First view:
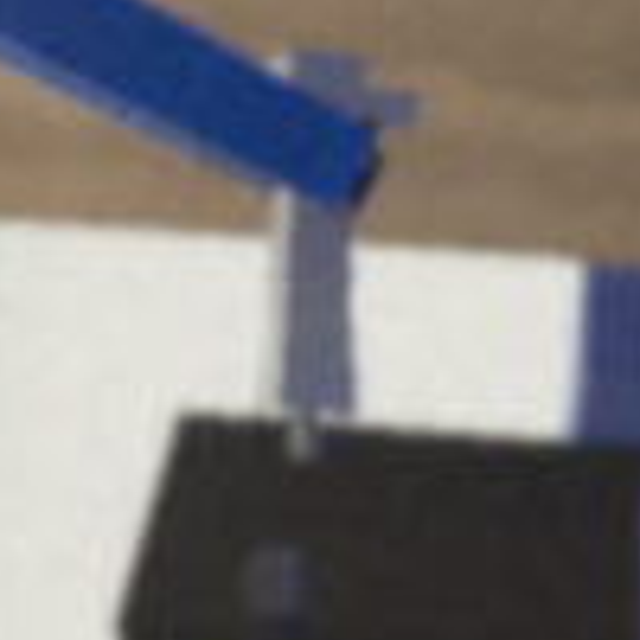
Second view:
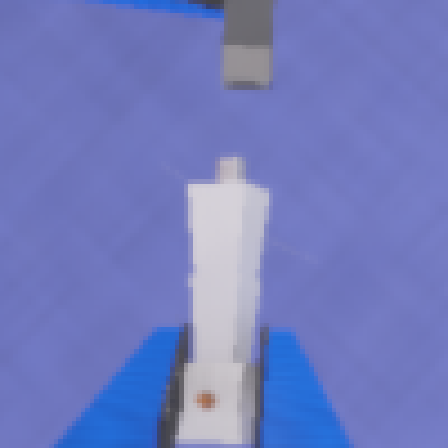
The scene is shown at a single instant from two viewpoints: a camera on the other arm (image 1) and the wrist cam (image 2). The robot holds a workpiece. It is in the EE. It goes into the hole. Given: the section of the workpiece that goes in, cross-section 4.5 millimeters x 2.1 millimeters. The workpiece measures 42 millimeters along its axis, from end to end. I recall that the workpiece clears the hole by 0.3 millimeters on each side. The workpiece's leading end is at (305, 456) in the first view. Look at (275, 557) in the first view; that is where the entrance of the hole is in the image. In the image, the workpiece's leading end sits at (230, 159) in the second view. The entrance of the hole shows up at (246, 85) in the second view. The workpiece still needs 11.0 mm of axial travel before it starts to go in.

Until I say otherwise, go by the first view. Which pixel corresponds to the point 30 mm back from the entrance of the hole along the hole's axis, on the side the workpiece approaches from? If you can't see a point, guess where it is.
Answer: (282, 279)
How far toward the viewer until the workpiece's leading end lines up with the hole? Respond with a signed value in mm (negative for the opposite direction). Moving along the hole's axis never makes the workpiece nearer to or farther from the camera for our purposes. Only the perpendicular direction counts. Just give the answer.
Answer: -2.6
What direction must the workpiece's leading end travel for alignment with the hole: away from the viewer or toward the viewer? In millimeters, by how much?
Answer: away, 2.6 mm
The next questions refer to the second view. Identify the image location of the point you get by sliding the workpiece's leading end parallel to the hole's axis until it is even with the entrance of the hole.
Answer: (233, 90)
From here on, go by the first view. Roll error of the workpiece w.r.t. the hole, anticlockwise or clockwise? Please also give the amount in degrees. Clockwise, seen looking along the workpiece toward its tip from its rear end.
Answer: Hard to tell from this view: probably between 4° clockwise and 32° anticlockwise. A closer look or another angle would help.
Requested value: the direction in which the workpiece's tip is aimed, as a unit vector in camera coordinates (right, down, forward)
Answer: [-0.02, 1.00, -0.02]
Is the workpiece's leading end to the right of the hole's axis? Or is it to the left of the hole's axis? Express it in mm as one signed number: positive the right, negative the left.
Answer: 2.9
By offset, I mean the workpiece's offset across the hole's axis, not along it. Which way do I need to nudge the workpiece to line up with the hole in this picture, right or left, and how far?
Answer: Left, 2.9 mm
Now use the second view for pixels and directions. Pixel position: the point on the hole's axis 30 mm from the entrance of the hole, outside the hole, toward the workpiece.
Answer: (239, 280)
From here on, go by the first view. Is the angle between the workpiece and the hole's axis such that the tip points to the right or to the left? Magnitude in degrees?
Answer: 0°
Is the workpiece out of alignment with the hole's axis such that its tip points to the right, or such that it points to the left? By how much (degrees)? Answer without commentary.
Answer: 0°
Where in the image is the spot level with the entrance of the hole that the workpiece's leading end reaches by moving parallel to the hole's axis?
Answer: (302, 560)
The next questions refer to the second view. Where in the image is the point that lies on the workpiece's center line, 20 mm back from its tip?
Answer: (225, 289)
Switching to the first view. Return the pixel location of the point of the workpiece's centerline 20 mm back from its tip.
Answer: (309, 268)
